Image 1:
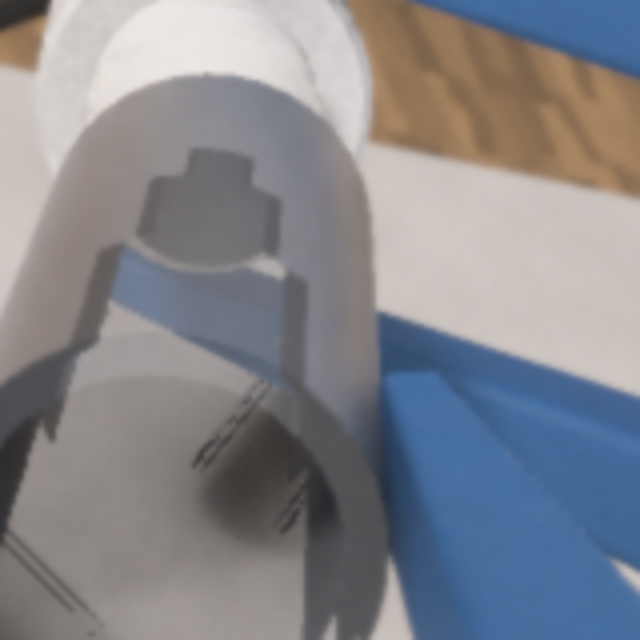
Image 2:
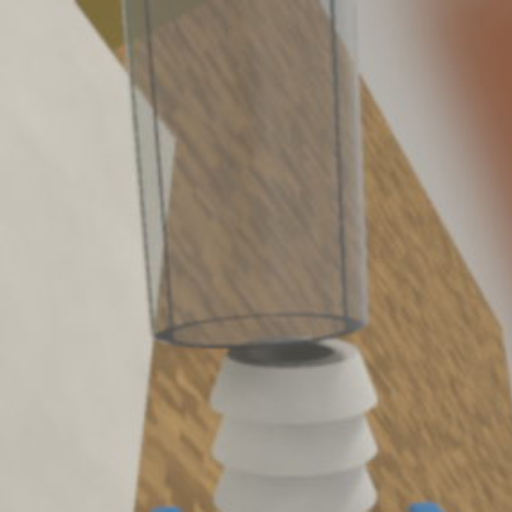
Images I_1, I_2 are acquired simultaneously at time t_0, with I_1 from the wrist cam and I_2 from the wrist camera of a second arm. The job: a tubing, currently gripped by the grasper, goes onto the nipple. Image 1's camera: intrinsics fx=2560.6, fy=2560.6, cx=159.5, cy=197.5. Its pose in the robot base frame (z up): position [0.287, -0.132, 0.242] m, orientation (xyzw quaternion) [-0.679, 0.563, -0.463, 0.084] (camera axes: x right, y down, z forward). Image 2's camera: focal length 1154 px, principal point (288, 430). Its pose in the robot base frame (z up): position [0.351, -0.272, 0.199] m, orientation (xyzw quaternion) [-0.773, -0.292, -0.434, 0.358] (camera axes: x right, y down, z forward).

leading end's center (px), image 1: (209, 230)
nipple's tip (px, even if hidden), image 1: (210, 172)
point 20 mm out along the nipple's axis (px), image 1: (219, 274)
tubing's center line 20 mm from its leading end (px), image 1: (189, 348)
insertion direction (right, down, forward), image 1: [0.00, -0.25, 0.97]
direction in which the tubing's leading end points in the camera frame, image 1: [0.07, -0.27, 0.96]
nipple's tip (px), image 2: (292, 351)
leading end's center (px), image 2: (259, 329)
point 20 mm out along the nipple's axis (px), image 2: (287, 100)
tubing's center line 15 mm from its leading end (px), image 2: (247, 139)
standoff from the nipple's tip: 2 mm
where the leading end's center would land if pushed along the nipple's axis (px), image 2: (260, 354)
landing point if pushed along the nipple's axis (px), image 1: (208, 220)

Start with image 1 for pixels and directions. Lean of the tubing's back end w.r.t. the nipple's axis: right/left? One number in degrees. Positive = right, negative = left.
-4

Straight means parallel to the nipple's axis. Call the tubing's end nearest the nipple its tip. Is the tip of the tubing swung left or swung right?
It's swung right.

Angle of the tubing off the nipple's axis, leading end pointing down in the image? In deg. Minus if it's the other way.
-1

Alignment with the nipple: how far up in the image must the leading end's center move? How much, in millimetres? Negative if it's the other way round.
3
